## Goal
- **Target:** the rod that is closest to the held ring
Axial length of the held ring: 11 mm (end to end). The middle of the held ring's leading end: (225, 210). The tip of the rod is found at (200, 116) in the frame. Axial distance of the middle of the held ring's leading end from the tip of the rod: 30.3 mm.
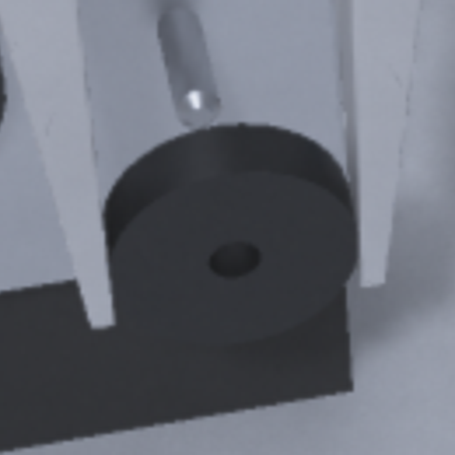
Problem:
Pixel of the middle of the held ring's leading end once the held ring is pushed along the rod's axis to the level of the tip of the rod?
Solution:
(198, 95)

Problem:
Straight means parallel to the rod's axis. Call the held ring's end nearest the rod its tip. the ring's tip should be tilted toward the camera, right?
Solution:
no

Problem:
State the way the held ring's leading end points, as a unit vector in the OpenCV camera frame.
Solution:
[-0.22, -0.66, 0.72]

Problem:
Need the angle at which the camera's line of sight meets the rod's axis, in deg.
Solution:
38.3

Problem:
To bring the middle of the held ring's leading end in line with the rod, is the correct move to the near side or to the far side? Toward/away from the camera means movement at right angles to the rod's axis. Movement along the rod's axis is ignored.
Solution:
far side

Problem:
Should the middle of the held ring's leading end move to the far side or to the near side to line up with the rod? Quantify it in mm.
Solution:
4 mm to the far side

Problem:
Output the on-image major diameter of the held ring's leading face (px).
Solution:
250

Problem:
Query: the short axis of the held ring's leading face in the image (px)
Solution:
168

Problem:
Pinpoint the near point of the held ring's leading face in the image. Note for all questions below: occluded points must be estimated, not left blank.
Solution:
(205, 126)

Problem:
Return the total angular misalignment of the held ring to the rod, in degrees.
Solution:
7.9
